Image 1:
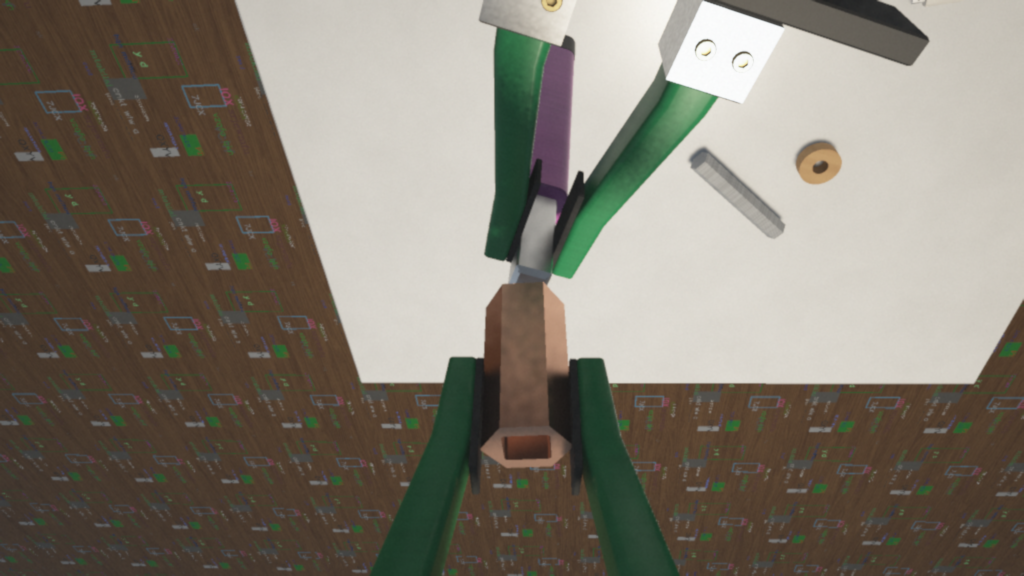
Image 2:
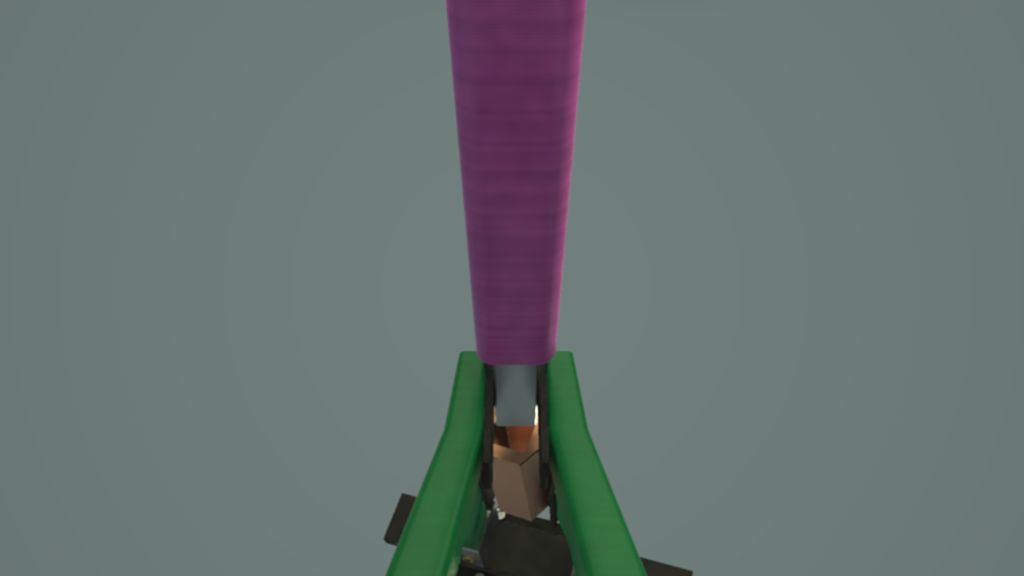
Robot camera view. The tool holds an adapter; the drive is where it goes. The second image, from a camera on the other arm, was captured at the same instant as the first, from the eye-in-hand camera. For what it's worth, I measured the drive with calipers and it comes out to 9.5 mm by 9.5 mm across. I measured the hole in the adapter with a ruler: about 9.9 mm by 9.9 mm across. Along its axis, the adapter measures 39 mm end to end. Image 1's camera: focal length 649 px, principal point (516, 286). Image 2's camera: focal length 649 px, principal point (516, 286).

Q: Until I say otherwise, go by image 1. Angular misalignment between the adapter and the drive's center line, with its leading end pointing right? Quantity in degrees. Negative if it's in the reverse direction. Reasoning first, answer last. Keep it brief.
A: Leading end at (524, 305)
30 mm back along its center line: (526, 411)
If it were straight, that would be at (514, 409)
The difference has a component of 12.3 px right
At about 4.71 px/mm, that's 12.3 / 4.71 = 2.6 mm
Its tail end leans asin(2.6 / 30) = 5° that way, so its leading end points left
=> -5

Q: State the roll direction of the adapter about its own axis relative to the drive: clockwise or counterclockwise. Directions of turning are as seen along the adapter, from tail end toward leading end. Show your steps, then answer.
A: Across its leading end, its midline runs from (488, 306) to (561, 303)
Matched to the drive, that would run from (488, 298) to (559, 311)
So it's rolled about 20° counterclockwise
=> counterclockwise

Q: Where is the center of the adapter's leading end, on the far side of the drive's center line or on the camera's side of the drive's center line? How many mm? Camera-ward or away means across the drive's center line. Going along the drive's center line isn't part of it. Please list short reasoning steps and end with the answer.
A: Image 1: leading end at (524, 305), drive at (529, 285)
Image 2: leading end at (512, 429), drive at (516, 410)
Let g be the gap along the axis, d the offset away from image 1's camera, and s the offset to the right in image 1
s ≈ -0.5 mm
In image 1 it looks 4.9 mm out along the axis: 0.72 g + 0.69 d = 4.9
In image 2 it looks 4.7 mm out along the axis: 0.47 g - 0.86 d + 0.19 s = 4.7
Solving: g = 8.0 mm, d = -1.2 mm
=> camera's side, 1.2 mm
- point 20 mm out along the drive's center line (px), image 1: (522, 346)
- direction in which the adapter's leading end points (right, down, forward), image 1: [0.00, -0.74, 0.68]
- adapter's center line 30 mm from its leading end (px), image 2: (522, 477)
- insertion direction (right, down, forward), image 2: [0.00, -0.62, -0.78]
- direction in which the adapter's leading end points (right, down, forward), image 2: [-0.09, -0.62, -0.78]
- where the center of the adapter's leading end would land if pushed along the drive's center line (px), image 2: (512, 414)
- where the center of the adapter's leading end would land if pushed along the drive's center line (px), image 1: (527, 281)

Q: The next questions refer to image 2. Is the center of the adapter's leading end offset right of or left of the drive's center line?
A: left

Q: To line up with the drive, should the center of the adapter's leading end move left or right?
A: right
